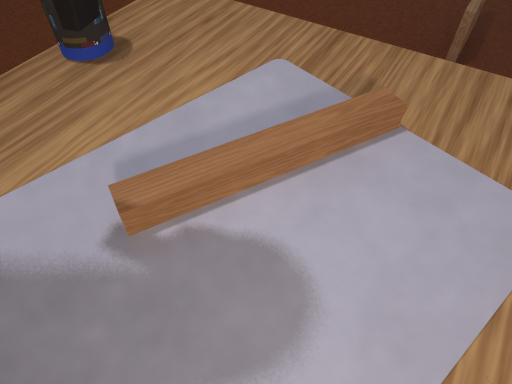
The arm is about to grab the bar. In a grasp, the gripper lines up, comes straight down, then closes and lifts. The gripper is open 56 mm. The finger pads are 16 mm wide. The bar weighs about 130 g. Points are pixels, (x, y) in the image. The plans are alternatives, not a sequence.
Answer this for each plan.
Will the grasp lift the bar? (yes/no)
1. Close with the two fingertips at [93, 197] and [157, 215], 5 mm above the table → no
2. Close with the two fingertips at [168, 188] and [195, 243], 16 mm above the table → no
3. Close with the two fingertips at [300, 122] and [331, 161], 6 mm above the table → yes
